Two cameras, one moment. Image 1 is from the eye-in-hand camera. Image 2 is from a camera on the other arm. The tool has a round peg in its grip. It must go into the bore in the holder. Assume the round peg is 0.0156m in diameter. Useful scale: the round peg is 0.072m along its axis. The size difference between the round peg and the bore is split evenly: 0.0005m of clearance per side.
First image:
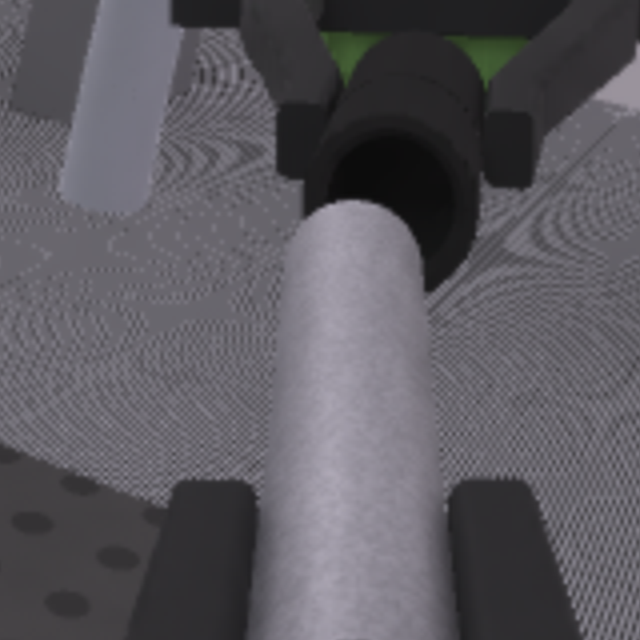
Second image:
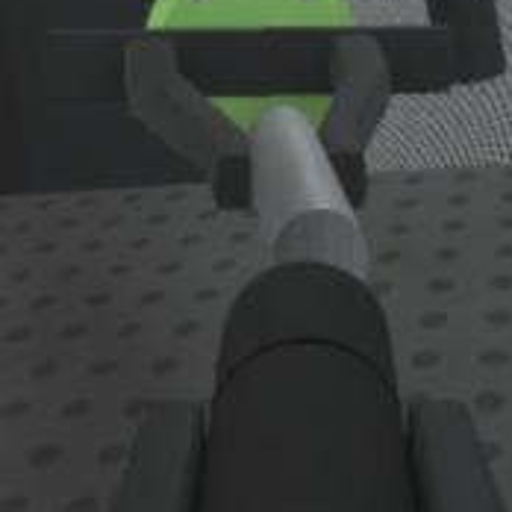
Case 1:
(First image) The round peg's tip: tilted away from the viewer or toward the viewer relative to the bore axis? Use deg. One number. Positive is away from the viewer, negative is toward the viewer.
-3

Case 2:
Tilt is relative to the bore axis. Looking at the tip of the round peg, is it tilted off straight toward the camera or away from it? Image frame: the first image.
Toward
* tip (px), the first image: (352, 271)
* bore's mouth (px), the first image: (389, 206)
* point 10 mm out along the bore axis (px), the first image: (383, 232)
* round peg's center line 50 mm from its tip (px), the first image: (352, 550)
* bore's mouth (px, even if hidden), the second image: (306, 344)
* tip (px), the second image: (319, 260)
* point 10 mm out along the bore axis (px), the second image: (306, 308)
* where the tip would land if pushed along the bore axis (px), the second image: (321, 340)
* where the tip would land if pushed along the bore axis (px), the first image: (373, 202)
